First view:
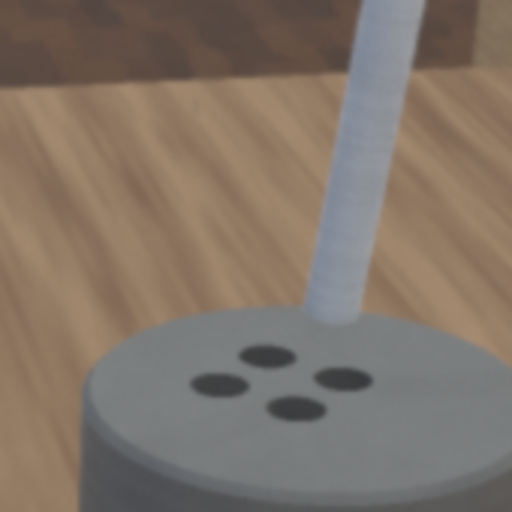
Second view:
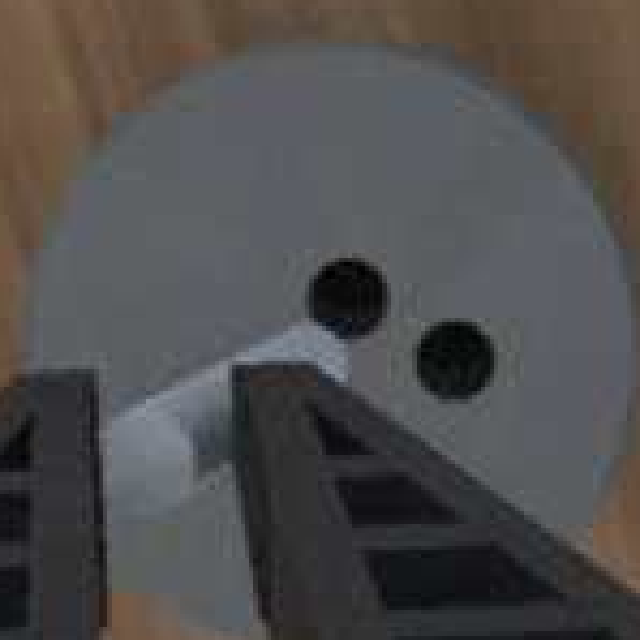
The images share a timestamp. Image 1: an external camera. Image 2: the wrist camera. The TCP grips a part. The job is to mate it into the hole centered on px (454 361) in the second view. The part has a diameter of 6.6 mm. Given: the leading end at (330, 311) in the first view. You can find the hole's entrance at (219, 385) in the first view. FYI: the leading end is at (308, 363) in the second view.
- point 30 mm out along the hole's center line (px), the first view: (232, 149)
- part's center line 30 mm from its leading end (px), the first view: (379, 69)
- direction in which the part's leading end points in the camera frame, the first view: [-0.11, 0.85, 0.51]
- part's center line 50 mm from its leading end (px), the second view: (205, 425)
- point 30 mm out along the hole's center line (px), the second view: (461, 401)
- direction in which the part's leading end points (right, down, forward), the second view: [0.18, -0.20, 0.96]
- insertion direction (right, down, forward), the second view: [0.07, -0.22, 0.97]
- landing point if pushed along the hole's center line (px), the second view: (311, 350)
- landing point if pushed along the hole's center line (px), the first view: (324, 394)
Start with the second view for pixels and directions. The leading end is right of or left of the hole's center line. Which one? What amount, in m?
left, 0.0127 m
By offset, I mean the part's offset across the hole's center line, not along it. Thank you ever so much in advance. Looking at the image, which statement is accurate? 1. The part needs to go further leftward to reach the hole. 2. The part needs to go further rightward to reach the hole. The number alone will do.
2
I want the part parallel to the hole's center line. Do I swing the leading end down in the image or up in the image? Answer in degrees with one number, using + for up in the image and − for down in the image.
1
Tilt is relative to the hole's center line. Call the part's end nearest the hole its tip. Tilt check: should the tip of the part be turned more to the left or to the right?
left
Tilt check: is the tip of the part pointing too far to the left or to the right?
right
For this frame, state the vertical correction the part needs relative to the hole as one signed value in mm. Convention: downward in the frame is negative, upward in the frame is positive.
-0.9 mm
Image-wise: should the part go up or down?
Down
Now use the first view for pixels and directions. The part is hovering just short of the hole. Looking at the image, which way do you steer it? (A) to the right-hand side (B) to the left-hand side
B
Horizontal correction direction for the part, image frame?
left
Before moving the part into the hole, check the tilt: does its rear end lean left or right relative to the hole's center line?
right
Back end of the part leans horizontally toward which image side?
Right
